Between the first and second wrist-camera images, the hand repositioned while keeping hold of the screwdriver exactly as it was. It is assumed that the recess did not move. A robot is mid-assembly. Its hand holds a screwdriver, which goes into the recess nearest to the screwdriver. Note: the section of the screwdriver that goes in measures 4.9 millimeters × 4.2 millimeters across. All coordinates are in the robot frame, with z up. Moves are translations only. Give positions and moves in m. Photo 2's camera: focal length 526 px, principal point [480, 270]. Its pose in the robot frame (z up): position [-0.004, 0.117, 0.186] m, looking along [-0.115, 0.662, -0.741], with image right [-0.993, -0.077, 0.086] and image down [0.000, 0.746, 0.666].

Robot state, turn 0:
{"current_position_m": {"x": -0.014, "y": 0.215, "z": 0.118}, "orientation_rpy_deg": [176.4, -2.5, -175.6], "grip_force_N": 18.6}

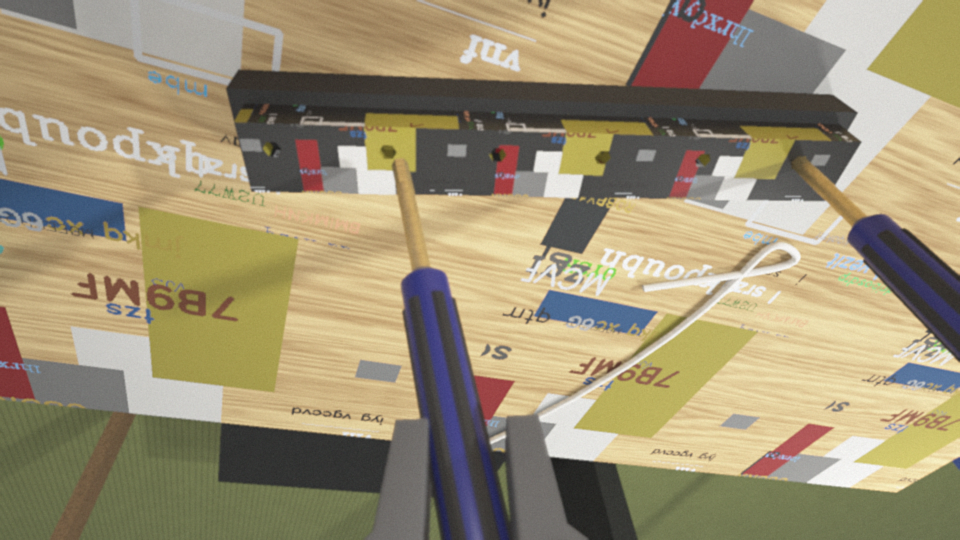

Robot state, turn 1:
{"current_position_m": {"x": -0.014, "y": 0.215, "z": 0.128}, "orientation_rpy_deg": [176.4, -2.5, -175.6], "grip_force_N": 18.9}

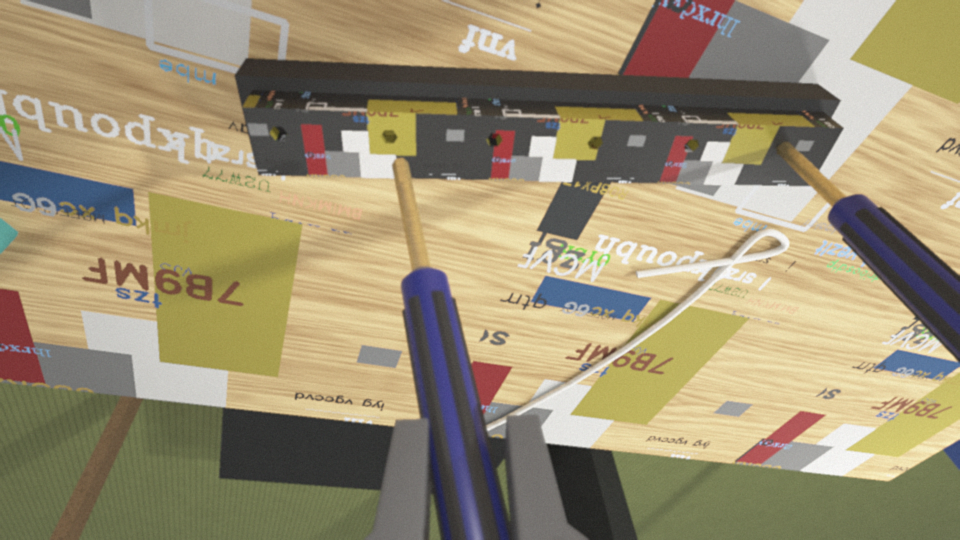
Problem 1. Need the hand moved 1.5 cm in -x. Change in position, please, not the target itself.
{"x": -0.015, "y": 0.000, "z": 0.000}
